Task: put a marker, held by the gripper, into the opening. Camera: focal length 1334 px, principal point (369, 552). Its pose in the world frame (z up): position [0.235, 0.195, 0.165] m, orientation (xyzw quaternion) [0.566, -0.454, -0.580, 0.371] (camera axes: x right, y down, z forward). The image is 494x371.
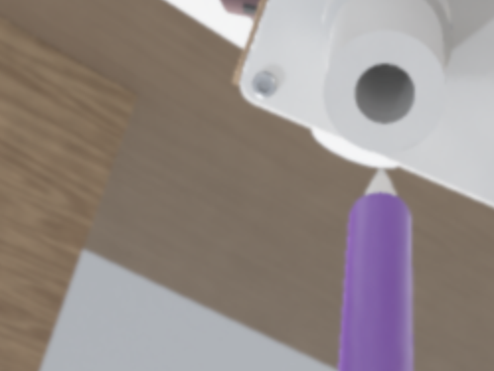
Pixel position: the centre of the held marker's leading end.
(381, 171)
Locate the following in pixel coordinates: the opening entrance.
(384, 94)
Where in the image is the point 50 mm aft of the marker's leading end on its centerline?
(378, 289)
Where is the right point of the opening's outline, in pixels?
(415, 94)
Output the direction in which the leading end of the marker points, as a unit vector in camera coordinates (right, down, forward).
[0.02, -0.62, 0.78]
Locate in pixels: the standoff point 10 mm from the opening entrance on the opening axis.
(384, 112)
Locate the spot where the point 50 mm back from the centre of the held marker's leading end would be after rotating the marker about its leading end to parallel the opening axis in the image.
(378, 289)
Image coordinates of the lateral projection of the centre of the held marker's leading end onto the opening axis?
(384, 112)
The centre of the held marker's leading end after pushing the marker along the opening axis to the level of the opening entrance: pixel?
(382, 151)
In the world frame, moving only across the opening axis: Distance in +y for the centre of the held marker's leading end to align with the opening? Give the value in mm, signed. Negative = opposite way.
2
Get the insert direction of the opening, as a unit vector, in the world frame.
[-0.73, 0.26, -0.63]
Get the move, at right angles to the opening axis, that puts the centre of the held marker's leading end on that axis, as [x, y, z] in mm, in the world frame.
[7.9, 1.6, -8.4]
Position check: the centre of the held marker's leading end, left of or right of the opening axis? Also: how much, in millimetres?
0 mm
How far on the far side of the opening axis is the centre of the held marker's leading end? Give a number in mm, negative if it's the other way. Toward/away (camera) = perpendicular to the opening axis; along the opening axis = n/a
12
